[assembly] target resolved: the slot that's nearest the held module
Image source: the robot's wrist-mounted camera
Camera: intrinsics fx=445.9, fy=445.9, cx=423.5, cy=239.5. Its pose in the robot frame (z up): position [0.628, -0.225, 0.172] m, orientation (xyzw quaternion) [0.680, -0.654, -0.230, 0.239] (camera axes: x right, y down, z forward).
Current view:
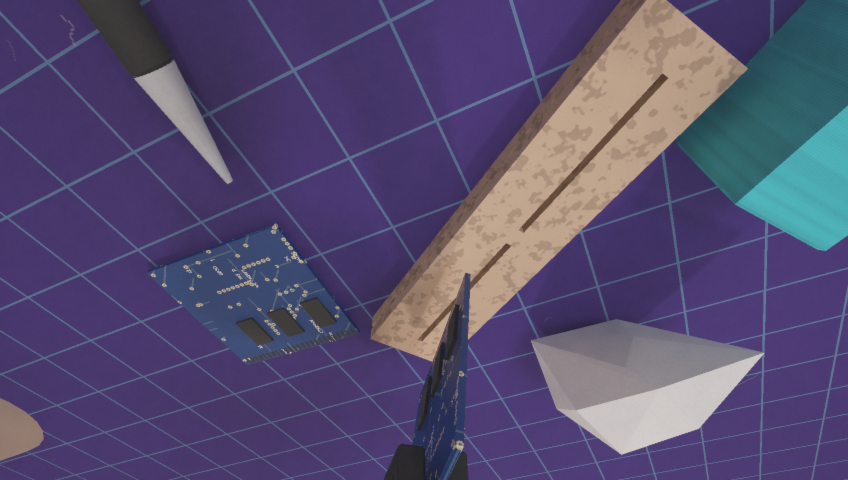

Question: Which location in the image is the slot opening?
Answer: [459, 297]
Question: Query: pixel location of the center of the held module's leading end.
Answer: [443, 339]
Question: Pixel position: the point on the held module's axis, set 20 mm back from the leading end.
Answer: [437, 388]
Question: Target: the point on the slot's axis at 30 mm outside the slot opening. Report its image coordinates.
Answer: [466, 375]
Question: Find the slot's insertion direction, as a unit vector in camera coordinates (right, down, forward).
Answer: [0.00, -0.63, 0.78]
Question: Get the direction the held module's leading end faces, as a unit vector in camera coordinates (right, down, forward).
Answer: [0.11, -0.47, 0.87]
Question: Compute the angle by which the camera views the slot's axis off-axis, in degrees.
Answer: 46
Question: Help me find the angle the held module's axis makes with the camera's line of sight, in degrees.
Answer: 41
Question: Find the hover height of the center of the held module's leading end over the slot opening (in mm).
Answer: 13.9
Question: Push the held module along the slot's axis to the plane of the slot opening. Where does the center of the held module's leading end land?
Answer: [441, 306]
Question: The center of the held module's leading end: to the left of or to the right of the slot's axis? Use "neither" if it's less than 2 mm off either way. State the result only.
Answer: left
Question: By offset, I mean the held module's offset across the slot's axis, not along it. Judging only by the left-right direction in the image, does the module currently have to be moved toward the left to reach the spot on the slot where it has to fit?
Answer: No
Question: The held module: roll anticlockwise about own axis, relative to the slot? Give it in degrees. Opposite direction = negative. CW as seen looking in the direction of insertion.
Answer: 17
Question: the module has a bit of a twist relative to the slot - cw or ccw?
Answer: ccw
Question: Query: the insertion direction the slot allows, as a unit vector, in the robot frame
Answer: [0.00, 0.00, -1.00]
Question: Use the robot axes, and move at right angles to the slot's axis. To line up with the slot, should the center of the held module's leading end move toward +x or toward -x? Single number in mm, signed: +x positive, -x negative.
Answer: 4.8
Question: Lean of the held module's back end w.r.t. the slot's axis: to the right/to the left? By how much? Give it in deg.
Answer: 6° left
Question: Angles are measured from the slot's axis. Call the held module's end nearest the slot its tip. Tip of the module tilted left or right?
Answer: Right
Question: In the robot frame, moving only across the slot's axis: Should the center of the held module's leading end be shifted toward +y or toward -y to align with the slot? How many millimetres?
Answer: 5.7 mm -y
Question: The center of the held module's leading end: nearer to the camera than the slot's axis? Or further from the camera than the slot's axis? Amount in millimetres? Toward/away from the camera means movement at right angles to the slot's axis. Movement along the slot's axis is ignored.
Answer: 4.1 mm further
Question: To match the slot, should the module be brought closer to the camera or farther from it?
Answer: Closer
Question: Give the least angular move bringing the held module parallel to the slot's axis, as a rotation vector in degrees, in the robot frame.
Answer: [7, -10, 0]
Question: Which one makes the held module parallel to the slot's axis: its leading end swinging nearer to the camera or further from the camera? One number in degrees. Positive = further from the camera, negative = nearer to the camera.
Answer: -11
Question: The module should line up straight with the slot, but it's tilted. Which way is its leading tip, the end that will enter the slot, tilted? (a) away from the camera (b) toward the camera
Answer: a
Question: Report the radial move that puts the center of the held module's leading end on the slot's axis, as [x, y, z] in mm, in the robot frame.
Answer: [4.8, -5.7, 0.0]
